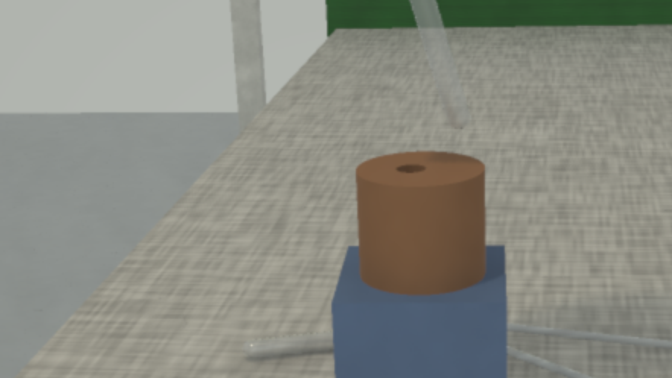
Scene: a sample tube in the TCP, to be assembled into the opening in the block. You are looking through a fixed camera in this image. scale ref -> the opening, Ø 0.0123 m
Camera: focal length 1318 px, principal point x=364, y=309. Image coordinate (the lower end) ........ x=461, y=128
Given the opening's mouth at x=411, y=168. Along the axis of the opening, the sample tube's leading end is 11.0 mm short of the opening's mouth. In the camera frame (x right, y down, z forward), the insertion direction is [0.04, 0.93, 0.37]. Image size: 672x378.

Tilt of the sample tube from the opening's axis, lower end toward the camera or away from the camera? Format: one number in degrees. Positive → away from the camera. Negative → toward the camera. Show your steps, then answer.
If it were straight, the sample tube would be seen about 76° from end-on
It's seen about 77° from end-on
Its tail end leans 77 - 76 = 1° away from the camera, so its lower end points toward the camera
Final answer: -1
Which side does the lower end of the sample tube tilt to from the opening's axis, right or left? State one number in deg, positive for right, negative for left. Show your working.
Lower end at x=461, y=128
50 mm back along its center line: x=426, y=12
If it were straight, that would be at x=460, y=7
The difference has a component of 34.1 px left
At about 2.48 px/mm, that's 34.1 / 2.48 = 13.8 mm
Its tail end leans asin(13.8 / 50) = 16° that way, so its lower end points right
Final answer: 16
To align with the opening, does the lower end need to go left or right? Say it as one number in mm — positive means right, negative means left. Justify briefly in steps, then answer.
Lower end at x=461, y=128, opening at x=411, y=168
Gap along the axis ≈ 11.0 mm
Pushed straight in, it lands at x=462, y=153
Its miss has a component of 51.3 px right
Scale that way ≈ 2.42 px/mm
Offset = 51.3 / 2.42 = 21.2 mm
Final answer: -21.2
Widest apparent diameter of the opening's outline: 30 px
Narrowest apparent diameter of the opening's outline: 8 px
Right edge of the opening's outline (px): x=426, y=168
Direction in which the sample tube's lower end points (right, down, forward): [0.31, 0.89, 0.33]
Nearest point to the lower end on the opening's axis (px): x=410, y=142
